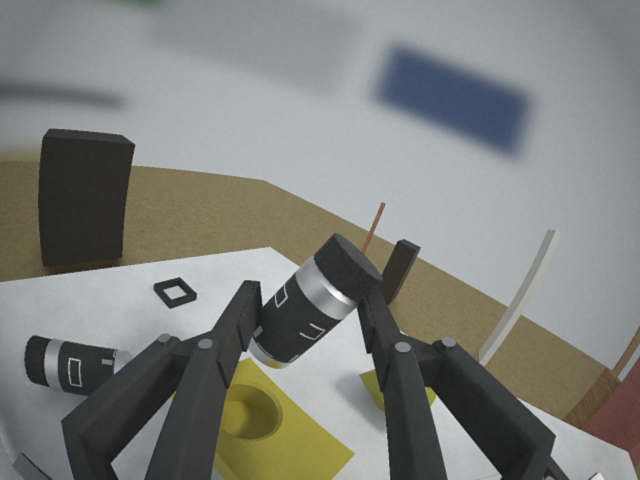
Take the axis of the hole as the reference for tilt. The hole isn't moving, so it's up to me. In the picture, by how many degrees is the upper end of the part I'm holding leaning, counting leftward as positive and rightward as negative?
-22°

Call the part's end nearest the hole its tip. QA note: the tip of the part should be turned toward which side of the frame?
Right

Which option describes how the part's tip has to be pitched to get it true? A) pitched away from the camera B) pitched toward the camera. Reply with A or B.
A

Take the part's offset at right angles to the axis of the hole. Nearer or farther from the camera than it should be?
farther

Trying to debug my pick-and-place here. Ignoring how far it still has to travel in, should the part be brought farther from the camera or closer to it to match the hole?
Closer

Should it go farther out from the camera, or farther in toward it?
Farther in toward the camera, 18.4 mm.
